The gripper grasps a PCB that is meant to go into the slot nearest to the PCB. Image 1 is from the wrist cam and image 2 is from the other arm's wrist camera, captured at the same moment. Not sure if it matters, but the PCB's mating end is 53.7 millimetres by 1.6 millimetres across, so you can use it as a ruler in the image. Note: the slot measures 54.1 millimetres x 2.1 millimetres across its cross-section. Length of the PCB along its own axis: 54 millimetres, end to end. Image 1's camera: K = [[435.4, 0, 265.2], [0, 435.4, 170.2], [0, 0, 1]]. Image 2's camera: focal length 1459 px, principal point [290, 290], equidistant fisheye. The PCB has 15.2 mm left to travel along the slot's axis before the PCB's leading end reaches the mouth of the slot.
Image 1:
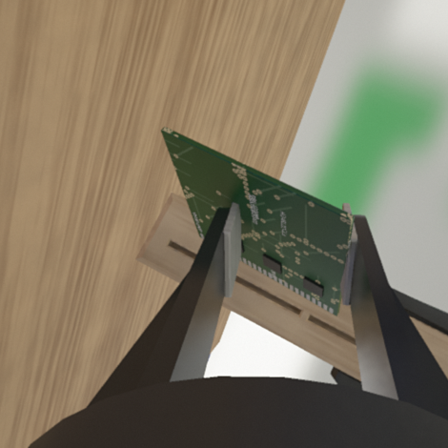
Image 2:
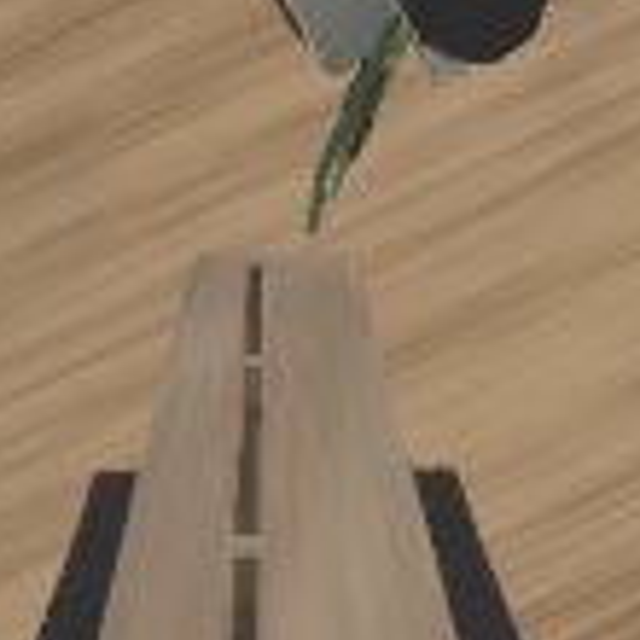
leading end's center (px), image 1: [264, 272]
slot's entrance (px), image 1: [233, 277]
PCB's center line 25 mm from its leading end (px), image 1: [258, 232]
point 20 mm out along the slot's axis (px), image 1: [228, 285]
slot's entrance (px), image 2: [255, 301]
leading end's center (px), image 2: [315, 206]
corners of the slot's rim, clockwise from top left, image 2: [250, 261], [263, 260], [261, 352], [245, 352]
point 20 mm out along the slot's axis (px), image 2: [253, 163]
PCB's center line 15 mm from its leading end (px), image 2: [362, 110]
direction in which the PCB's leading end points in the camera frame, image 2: [-0.44, 0.89, -0.10]
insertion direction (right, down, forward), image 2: [0.01, 0.97, 0.23]
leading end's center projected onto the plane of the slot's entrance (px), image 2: [315, 315]
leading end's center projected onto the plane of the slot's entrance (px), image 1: [265, 267]
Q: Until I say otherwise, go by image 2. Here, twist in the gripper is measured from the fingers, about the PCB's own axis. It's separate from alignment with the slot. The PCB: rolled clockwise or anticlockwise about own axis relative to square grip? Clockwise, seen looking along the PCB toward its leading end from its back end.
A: clockwise
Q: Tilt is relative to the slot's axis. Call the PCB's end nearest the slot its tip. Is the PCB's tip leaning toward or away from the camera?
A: It's leaning toward the camera.
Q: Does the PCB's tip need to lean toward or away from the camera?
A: It needs to lean away from the camera.
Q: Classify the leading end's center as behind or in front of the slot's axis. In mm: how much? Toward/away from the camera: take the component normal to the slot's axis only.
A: 8 mm in front
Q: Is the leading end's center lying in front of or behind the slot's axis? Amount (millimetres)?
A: 8 mm in front
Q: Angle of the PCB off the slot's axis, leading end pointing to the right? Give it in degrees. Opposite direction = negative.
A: -26.4
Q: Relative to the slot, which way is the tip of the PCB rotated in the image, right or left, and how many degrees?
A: Left, 26.4 degrees
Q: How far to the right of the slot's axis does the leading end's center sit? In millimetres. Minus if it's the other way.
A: +8
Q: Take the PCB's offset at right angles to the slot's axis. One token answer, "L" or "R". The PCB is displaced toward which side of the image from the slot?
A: R
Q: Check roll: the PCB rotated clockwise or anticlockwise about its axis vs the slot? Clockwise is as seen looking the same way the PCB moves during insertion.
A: clockwise
